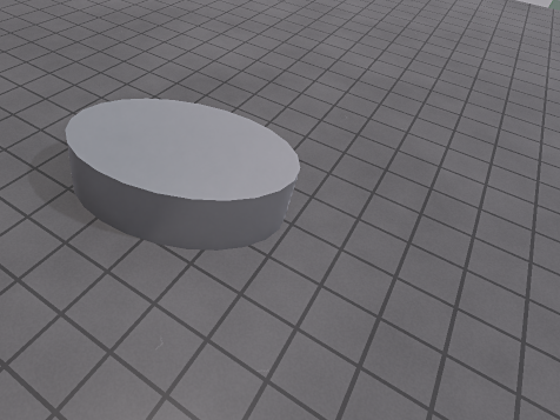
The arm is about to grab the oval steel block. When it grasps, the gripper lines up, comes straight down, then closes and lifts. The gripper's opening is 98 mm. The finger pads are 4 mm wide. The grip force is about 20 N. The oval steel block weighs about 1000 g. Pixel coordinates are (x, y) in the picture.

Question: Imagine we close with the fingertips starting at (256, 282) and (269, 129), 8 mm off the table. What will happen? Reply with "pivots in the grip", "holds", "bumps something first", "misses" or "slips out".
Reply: slips out
